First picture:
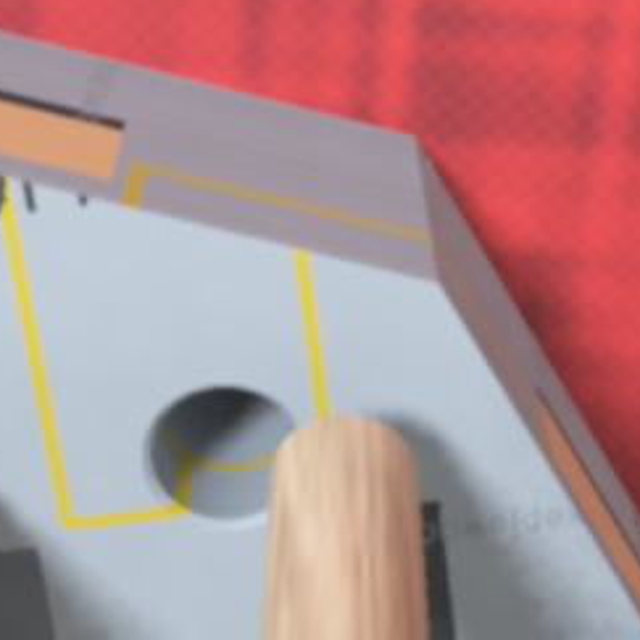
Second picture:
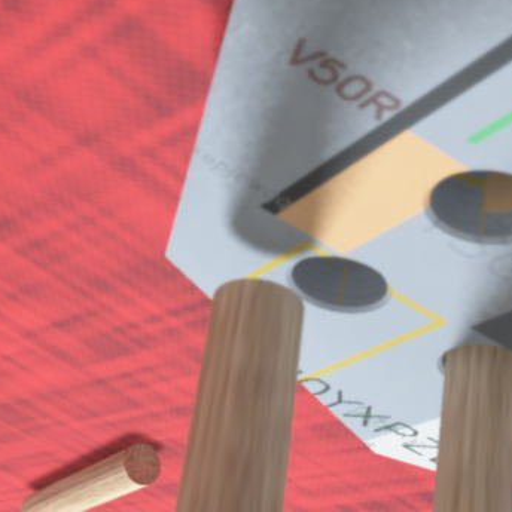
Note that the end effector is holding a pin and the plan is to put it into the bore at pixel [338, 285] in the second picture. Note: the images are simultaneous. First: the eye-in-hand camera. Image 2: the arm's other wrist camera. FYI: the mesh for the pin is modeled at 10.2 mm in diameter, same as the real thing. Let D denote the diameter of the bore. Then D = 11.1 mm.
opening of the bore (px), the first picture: (225, 458)
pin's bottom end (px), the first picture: (344, 476)
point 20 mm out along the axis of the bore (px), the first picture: (212, 637)
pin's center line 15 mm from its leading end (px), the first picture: (344, 632)
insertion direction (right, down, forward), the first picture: [-0.02, -0.29, 0.96]
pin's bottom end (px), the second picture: (258, 304)
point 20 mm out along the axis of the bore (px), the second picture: (309, 450)
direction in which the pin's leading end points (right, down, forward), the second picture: [0.17, -0.74, 0.65]
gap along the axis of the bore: 6.4 mm
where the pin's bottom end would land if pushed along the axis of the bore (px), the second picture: (269, 256)
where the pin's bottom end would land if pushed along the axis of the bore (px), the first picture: (342, 426)
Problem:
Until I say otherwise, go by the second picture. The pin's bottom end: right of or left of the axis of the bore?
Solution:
left
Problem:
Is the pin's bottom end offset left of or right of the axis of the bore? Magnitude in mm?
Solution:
left, 8.3 mm
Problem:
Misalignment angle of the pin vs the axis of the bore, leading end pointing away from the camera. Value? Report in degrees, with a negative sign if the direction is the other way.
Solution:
3
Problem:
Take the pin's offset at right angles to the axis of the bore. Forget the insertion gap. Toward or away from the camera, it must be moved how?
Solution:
Away from the camera
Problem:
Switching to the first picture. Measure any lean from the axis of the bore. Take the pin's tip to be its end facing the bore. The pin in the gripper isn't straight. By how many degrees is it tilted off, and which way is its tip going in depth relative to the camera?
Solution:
5°, tip toward the camera
